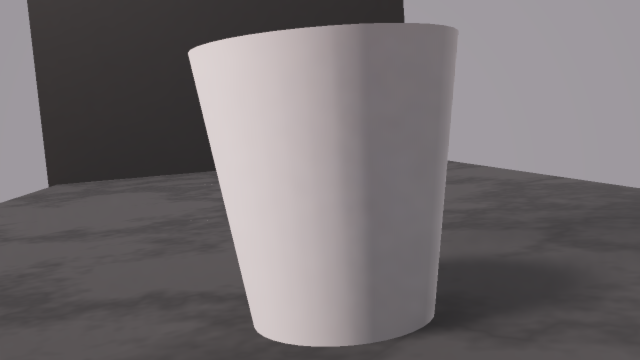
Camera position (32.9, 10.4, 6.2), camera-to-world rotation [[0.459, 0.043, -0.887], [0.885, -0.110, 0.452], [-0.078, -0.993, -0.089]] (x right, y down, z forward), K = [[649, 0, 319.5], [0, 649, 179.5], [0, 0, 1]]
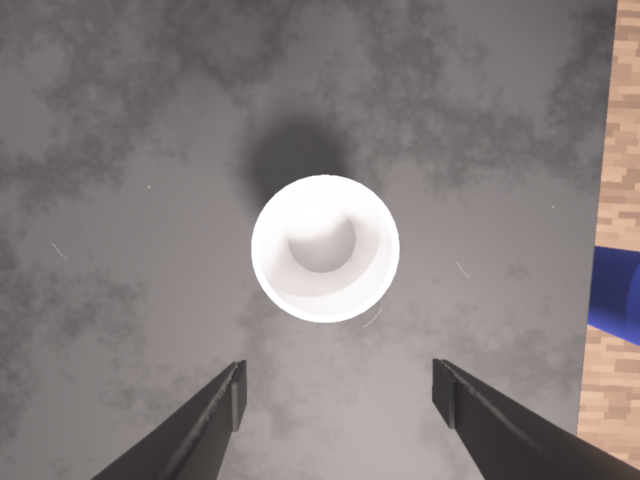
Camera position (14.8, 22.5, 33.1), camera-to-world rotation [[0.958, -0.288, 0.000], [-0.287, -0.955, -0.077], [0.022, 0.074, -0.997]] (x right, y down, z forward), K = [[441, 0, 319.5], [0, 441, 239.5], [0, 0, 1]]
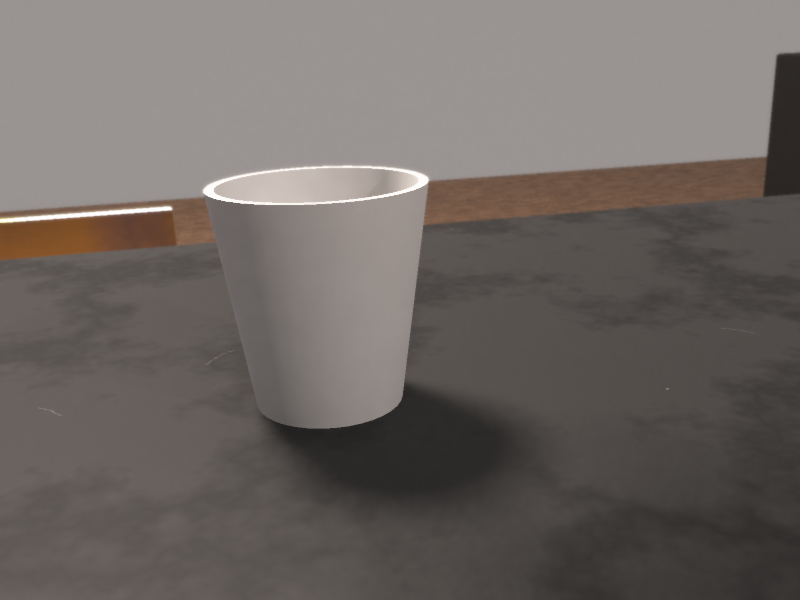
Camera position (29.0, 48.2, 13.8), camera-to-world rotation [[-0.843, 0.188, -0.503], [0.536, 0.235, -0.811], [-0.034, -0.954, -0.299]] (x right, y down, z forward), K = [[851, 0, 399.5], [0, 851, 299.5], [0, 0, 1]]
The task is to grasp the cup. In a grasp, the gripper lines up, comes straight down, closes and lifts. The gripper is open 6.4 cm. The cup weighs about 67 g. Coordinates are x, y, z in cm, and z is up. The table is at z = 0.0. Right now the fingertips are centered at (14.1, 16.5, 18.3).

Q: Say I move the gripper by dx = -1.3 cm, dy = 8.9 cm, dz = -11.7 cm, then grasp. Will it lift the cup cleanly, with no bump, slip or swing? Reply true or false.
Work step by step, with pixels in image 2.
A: Open fingertips: (209, 169) and (317, 169)
Their height above the table: 6.6 cm
Way in: a finger hits the cup at (318, 179).
Answer: false
